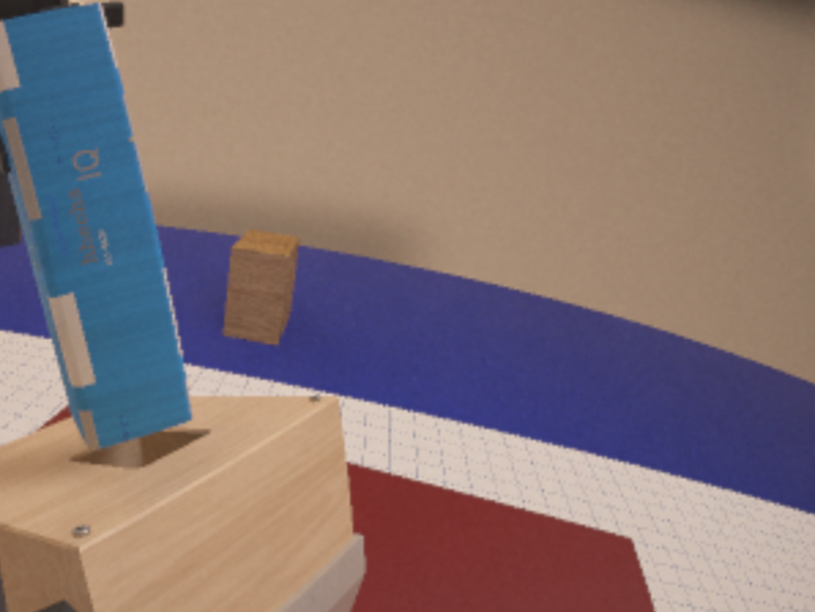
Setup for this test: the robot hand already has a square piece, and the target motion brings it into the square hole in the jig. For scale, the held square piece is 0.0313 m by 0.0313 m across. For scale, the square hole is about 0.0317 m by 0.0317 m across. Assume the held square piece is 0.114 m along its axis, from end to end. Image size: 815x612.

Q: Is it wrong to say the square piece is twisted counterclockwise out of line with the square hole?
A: Yes

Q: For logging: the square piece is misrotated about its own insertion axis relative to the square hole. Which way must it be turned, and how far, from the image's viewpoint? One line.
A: counterclockwise 31 degrees

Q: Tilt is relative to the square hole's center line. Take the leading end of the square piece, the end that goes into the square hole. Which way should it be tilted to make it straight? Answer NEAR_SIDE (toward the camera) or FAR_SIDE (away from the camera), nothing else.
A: NEAR_SIDE

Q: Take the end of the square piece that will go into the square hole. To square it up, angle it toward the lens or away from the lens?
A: Toward the lens

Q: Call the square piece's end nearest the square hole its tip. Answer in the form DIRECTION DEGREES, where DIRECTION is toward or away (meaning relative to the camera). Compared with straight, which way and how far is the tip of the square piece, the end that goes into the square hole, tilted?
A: away 10
